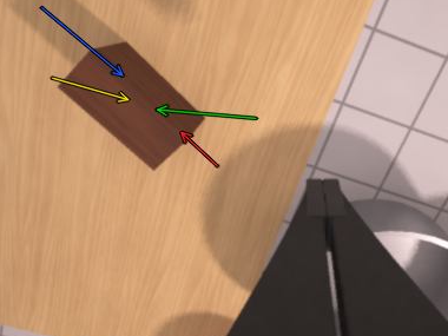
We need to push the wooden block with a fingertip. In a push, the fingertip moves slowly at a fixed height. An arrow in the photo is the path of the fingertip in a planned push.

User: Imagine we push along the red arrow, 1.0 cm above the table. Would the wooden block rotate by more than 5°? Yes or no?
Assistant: No
